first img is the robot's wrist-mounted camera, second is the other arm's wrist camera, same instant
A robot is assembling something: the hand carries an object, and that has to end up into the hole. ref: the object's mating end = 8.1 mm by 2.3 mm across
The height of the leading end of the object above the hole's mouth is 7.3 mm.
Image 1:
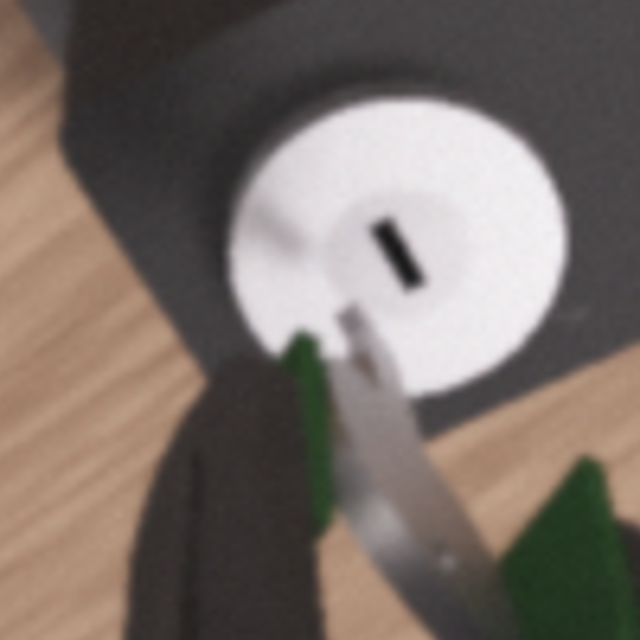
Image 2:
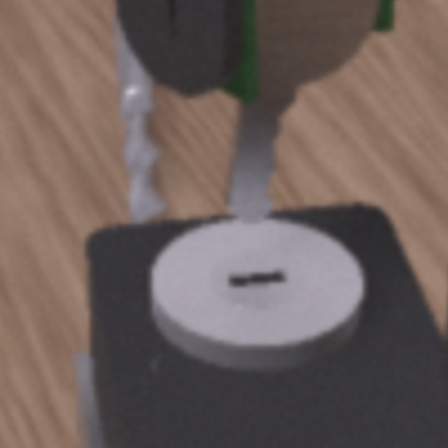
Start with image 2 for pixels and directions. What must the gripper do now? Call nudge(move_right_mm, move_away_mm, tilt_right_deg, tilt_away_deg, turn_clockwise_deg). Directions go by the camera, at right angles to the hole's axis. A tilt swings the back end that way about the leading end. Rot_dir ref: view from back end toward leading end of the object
nudge(1.2, -5.0, -5, 4, 7)

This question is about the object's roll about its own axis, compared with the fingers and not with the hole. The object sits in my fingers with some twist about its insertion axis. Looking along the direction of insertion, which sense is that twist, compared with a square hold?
Clockwise
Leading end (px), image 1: (356, 318)
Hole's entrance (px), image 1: (398, 255)
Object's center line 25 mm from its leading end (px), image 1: (392, 445)
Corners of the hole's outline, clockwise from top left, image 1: (365, 226), (391, 213), (430, 283), (405, 295)
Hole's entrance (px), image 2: (257, 279)
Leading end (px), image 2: (250, 219)
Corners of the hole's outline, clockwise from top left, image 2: (227, 276), (283, 271), (286, 281), (230, 287)
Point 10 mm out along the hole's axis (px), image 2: (258, 223)
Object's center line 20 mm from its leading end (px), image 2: (266, 106)
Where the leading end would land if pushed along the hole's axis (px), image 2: (249, 259)
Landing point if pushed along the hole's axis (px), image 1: (350, 279)
